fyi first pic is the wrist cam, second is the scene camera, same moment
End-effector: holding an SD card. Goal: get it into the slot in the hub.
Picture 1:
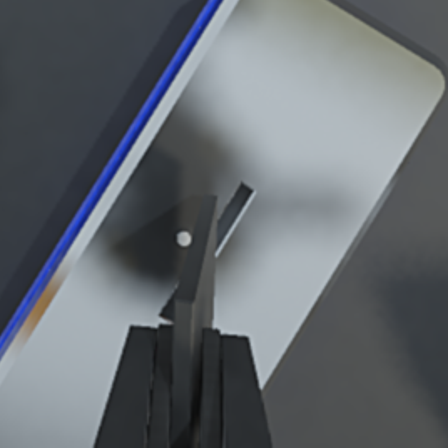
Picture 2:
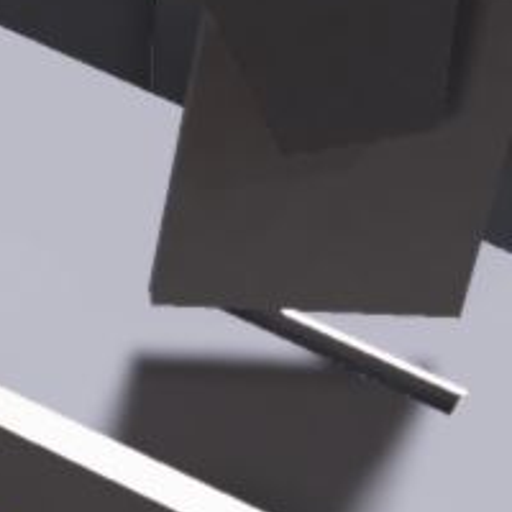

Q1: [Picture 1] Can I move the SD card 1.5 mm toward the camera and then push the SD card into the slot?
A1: Not yet. Tilt the SD card's tail end 8° right, pivoting on its leading end. Turn it 30° clockwise, as seen from its tail end. Then make that move, and slide it straight in.
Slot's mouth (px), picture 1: (207, 253)
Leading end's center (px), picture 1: (208, 275)
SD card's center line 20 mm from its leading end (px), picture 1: (193, 352)
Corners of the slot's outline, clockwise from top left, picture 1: (241, 183), (254, 191), (173, 323), (159, 315)
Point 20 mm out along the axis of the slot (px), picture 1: (214, 323)
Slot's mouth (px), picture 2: (313, 336)
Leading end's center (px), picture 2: (303, 304)
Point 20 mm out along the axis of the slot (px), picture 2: (366, 167)
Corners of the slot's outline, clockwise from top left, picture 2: (179, 262), (463, 392), (451, 413), (166, 282)
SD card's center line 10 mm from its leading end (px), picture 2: (326, 207)
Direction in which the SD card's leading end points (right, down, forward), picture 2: [-0.05, 0.73, 0.68]
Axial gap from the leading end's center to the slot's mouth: 3.9 mm
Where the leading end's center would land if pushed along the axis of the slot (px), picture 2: (293, 336)
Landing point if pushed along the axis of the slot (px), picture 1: (206, 263)
